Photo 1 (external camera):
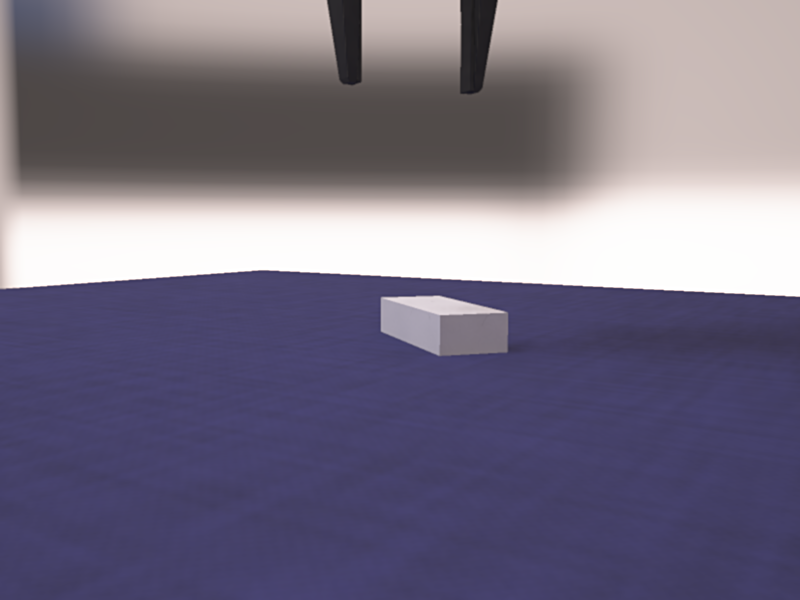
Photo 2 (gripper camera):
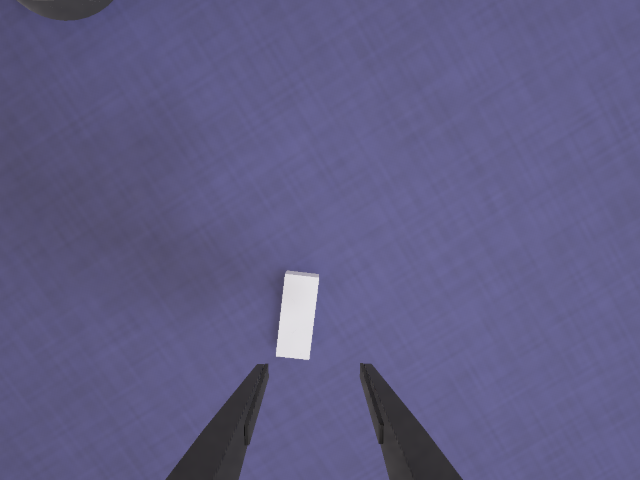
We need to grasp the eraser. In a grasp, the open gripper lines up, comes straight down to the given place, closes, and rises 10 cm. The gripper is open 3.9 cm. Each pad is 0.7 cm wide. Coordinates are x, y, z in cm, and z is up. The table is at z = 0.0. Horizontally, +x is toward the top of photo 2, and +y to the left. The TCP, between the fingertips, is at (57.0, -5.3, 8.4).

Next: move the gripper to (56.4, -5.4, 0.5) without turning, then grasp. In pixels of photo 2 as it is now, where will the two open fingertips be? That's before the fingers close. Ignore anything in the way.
(289, 318) and (344, 318)

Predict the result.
A finger hits the eraser on the way in.

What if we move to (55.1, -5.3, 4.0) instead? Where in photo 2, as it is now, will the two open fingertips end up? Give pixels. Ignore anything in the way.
(281, 362) and (347, 361)

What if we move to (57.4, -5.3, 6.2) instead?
(275, 338) and (352, 337)
